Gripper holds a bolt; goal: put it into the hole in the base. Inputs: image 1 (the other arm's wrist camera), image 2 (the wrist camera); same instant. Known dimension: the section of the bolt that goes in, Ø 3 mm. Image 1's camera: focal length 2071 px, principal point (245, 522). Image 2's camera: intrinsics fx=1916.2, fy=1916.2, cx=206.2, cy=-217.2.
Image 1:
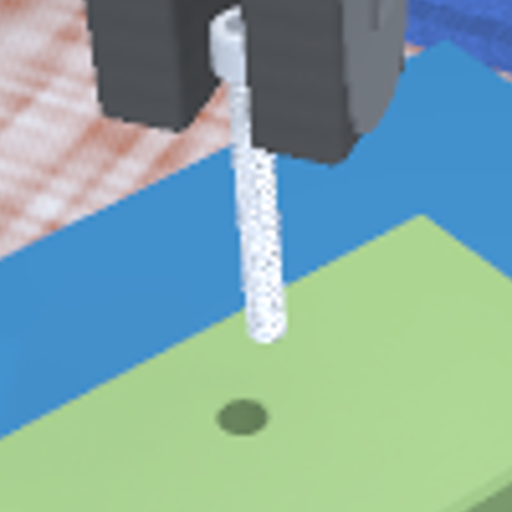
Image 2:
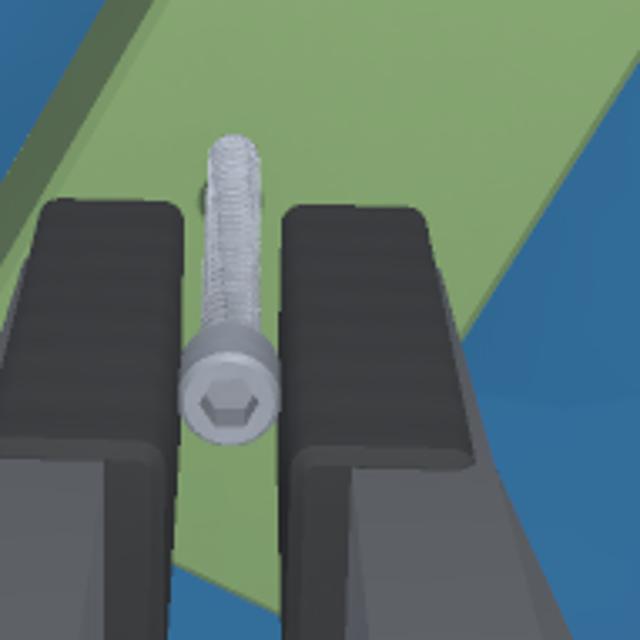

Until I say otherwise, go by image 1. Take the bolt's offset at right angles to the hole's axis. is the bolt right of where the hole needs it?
yes
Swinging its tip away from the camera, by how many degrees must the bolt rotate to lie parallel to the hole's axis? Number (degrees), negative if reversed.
+1
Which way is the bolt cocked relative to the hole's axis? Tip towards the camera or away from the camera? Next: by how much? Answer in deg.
1 deg towards
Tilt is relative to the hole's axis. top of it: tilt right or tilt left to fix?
right
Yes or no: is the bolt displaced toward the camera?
No
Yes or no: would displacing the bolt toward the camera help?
Yes
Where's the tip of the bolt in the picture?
(267, 331)
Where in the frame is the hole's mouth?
(242, 416)
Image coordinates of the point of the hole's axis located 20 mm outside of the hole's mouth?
(236, 210)
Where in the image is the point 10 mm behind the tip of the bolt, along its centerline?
(259, 228)
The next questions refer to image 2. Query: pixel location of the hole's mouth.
(230, 202)
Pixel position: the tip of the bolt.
(234, 155)
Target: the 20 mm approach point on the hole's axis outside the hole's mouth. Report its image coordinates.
(245, 367)
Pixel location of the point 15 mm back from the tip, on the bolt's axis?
(231, 275)
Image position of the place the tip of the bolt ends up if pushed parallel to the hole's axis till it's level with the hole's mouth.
(231, 126)
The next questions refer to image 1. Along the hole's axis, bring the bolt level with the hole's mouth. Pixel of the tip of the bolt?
(267, 374)
